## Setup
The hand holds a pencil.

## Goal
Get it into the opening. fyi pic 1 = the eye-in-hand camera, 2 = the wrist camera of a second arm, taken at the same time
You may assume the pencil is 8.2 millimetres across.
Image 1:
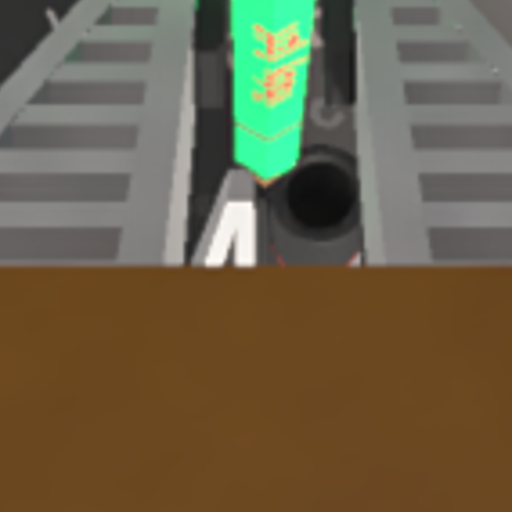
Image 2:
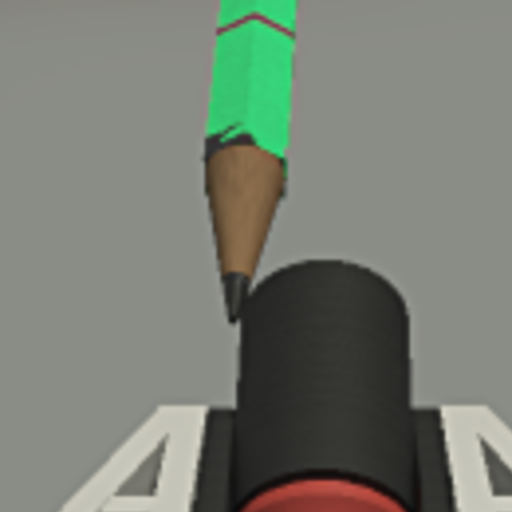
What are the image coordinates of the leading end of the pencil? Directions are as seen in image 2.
[233, 320]
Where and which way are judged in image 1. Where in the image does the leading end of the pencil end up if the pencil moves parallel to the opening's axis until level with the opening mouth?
[264, 185]
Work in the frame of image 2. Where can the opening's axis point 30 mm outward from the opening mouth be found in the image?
[326, 93]
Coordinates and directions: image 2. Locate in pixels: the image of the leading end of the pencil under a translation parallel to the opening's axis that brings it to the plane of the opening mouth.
[232, 328]
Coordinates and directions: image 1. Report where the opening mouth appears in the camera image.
[320, 193]
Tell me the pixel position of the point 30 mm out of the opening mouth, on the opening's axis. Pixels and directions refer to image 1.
[327, 132]
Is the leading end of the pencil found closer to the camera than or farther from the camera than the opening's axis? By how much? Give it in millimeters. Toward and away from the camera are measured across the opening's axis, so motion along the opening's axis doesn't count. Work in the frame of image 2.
1 mm farther
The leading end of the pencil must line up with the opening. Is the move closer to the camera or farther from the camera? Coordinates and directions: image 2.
closer
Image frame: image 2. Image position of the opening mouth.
[324, 320]
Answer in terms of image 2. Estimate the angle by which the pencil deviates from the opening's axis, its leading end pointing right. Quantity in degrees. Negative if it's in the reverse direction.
-1
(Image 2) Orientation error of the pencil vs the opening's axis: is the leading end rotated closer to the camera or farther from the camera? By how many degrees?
0 deg
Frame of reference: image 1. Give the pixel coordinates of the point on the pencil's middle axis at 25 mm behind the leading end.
[266, 133]
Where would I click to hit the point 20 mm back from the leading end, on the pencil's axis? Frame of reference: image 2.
[246, 164]
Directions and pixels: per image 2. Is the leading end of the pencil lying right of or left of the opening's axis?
left
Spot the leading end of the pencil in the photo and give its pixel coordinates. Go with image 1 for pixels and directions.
[264, 184]
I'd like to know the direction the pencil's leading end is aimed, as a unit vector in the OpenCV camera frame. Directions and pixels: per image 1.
[-0.02, 0.36, 0.93]
